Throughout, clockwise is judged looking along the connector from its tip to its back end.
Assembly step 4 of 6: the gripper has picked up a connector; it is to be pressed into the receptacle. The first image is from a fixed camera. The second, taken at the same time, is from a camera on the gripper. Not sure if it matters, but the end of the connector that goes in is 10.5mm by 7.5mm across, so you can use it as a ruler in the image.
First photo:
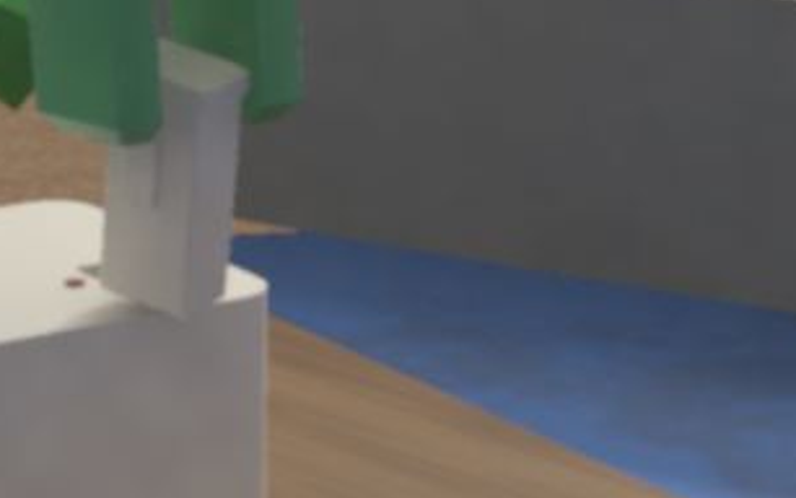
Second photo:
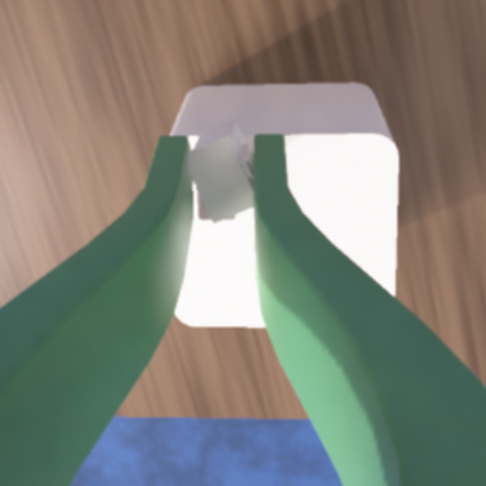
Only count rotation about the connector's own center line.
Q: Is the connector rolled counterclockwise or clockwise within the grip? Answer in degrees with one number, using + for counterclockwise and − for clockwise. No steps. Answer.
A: -23
